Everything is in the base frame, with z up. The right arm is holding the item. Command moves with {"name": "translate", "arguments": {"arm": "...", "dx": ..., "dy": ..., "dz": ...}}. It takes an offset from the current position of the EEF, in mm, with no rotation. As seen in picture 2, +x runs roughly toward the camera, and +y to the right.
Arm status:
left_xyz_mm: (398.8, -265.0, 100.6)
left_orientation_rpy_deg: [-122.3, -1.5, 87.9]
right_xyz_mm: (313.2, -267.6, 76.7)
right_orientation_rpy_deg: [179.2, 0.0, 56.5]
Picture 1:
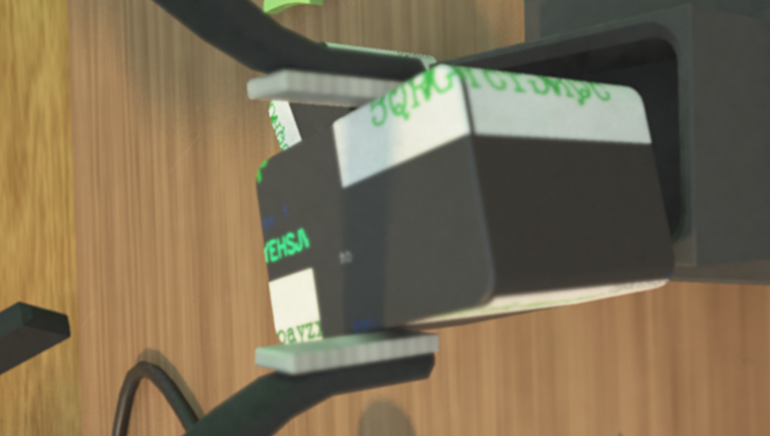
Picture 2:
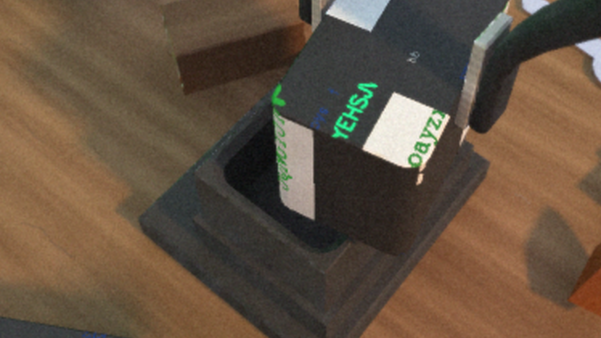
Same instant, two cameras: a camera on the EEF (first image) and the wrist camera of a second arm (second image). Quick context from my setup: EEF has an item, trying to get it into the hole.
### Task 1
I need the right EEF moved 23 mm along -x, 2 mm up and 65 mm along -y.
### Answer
{"name": "translate", "arguments": {"arm": "right", "dx": -23.0, "dy": -65.0, "dz": 2.0}}
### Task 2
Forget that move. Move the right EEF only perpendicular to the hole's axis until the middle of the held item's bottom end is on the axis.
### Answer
{"name": "translate", "arguments": {"arm": "right", "dx": -4.1, "dy": -10.7, "dz": 0.0}}
